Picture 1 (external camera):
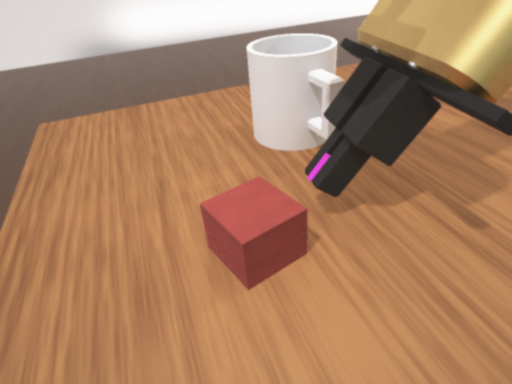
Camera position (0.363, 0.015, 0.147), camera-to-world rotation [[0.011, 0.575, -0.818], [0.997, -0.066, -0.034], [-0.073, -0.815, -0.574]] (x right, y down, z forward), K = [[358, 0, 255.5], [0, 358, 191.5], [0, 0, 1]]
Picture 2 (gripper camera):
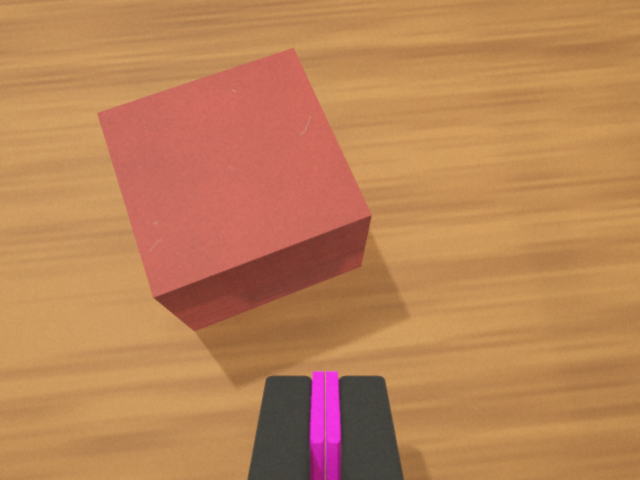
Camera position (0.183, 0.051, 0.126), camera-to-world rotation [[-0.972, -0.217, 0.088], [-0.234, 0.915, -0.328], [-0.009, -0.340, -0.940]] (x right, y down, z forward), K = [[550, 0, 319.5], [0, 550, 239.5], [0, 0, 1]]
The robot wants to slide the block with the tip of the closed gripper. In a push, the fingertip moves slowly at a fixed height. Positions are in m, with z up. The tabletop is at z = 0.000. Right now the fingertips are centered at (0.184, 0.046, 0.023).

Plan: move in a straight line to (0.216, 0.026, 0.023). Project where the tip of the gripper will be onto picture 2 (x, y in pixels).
(188, 269)

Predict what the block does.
It slides, and turns clockwise by about 25° (seen from above).
